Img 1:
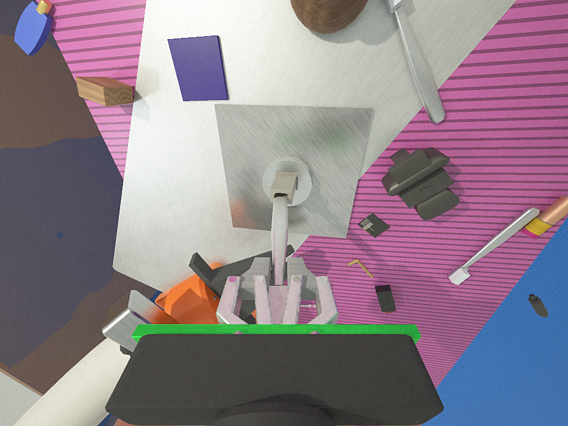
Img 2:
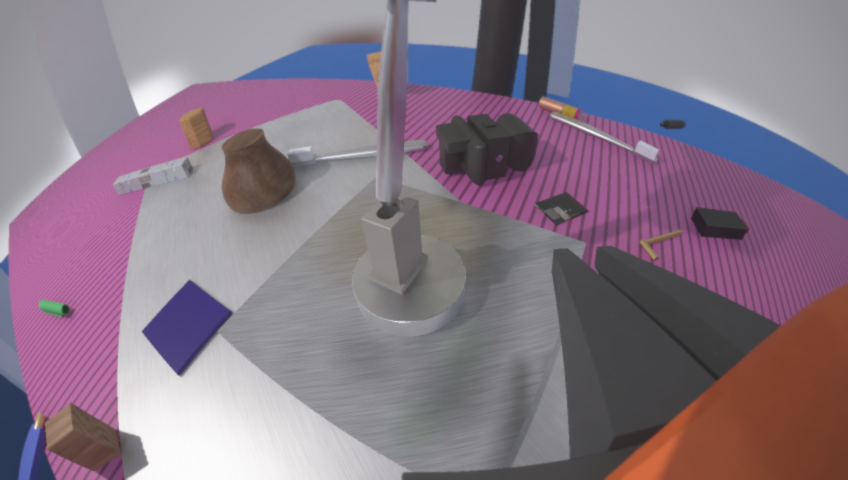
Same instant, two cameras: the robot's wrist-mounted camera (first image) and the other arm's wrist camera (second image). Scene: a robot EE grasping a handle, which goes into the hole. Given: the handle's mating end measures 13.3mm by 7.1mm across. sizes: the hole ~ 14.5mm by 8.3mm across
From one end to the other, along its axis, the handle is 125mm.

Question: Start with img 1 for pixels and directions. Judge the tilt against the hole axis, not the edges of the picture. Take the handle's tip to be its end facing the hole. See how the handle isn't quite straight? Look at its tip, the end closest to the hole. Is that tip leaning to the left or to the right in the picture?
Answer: Left
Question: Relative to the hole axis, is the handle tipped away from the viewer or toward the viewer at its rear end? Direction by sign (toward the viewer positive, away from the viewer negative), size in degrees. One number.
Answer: -0.4
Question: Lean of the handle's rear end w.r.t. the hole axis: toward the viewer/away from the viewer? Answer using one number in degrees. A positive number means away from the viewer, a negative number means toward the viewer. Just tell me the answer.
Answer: +0.4
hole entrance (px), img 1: (281, 196)
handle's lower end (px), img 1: (280, 198)
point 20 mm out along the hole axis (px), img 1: (277, 207)
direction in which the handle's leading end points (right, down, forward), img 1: [0.00, -0.59, 0.81]
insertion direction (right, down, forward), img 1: [0.15, -0.53, 0.83]
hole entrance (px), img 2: (390, 208)
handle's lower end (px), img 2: (388, 202)
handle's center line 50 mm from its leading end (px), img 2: (393, 84)
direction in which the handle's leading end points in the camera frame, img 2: [-0.08, 0.78, 0.62]
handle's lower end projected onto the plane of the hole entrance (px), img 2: (389, 208)
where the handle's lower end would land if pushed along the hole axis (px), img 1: (281, 196)
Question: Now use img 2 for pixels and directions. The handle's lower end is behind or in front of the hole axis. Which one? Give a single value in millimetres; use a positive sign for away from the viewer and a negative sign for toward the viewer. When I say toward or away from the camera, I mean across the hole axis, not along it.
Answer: 0
